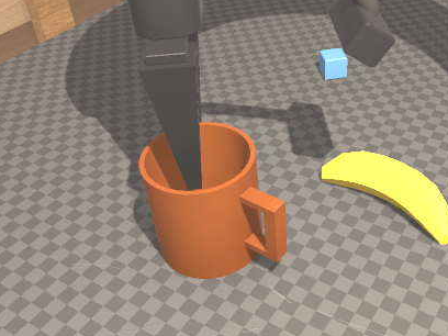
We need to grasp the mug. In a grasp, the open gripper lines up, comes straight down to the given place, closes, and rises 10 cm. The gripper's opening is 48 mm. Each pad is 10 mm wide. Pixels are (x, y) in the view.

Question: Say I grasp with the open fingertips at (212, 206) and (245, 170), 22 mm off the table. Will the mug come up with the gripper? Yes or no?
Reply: Yes
